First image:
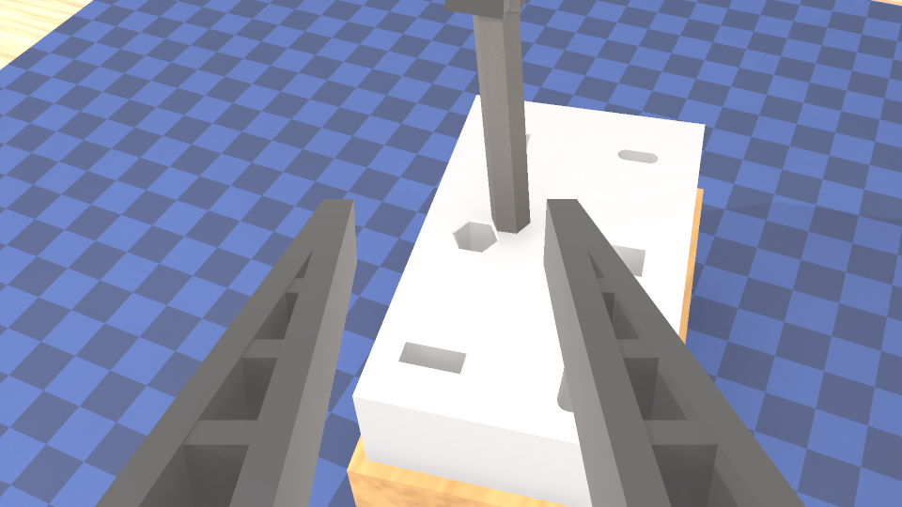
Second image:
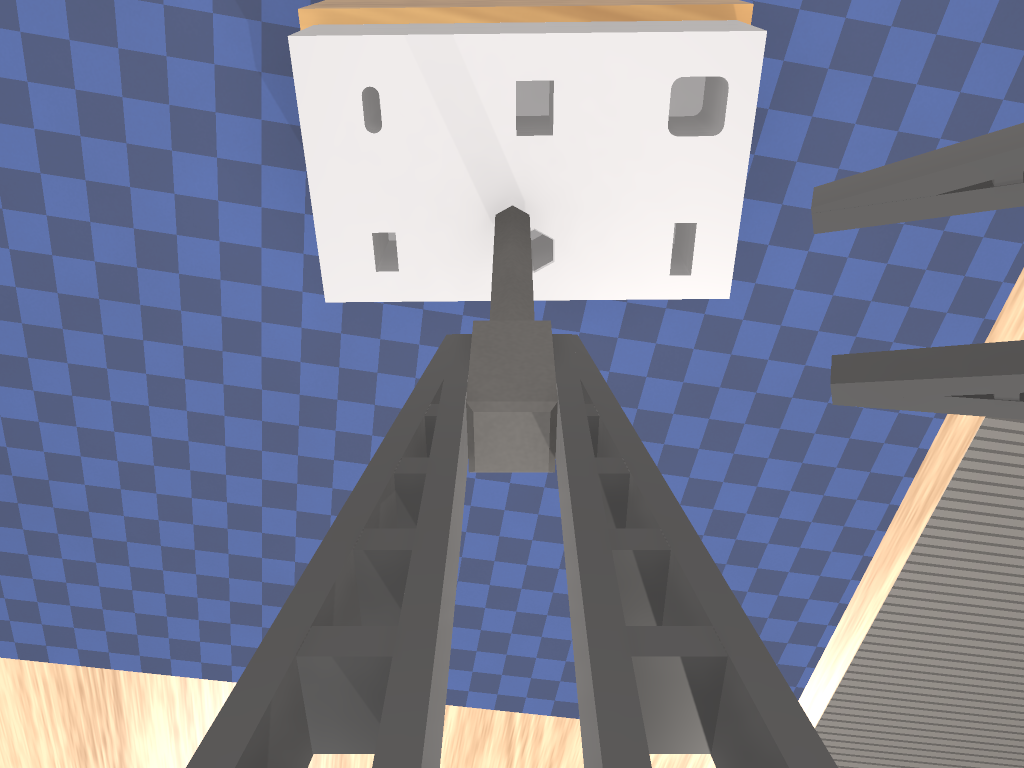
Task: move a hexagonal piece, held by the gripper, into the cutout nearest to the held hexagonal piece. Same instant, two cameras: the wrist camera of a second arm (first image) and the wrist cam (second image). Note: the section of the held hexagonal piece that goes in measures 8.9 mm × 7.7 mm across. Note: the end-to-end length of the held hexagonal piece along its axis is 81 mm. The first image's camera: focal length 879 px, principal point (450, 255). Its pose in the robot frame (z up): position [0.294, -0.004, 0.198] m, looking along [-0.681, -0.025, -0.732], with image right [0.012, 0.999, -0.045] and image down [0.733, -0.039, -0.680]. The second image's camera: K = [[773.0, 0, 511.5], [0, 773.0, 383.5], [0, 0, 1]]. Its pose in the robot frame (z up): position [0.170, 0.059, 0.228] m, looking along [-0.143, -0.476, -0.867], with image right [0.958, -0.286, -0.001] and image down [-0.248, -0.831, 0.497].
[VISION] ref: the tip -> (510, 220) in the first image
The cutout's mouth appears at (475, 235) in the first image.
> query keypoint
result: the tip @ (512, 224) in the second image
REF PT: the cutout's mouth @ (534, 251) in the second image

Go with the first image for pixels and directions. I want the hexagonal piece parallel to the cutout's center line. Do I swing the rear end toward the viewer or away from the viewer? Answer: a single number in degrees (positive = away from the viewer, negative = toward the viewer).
-1
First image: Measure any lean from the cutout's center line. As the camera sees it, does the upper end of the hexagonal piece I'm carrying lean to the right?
No
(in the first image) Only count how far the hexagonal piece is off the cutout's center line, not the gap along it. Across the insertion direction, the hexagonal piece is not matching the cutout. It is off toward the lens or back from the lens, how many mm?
Back from the lens, 3 mm.
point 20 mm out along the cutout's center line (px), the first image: (473, 168)
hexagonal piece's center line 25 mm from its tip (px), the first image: (504, 132)
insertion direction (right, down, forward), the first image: [0.04, 0.68, 0.73]
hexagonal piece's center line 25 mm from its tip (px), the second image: (512, 271)
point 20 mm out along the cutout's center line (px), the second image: (536, 284)
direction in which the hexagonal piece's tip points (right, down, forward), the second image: [0.00, -0.55, 0.84]
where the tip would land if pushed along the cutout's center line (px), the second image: (512, 222)
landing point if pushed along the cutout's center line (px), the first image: (510, 225)
